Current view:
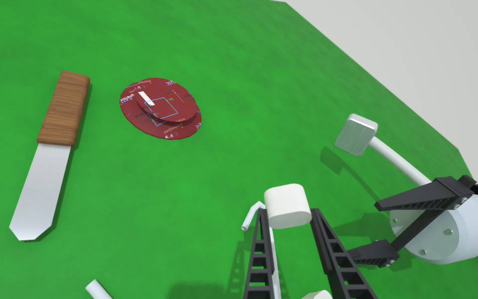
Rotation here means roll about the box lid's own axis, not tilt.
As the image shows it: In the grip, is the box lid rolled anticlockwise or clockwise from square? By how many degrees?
18.6° anticlockwise
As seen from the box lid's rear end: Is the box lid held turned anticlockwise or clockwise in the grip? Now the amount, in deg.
18.6° anticlockwise
